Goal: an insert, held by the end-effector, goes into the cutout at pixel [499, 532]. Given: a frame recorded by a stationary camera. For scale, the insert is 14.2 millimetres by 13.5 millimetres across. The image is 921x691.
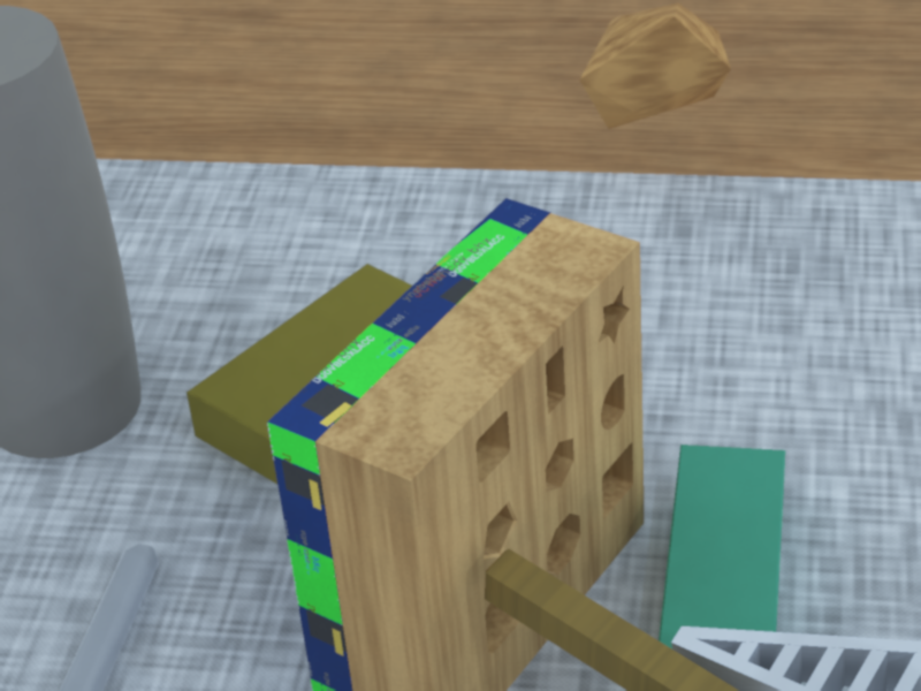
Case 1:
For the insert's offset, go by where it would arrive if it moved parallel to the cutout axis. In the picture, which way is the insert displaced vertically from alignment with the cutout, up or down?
Down
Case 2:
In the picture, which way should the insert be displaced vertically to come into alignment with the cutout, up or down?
Up
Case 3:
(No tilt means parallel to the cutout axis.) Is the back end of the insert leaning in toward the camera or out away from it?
toward
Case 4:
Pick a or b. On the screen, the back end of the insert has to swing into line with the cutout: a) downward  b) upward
b
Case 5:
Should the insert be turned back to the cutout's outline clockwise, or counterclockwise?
clockwise
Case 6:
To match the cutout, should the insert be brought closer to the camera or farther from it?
Farther
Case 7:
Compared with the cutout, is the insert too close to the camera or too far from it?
Too close
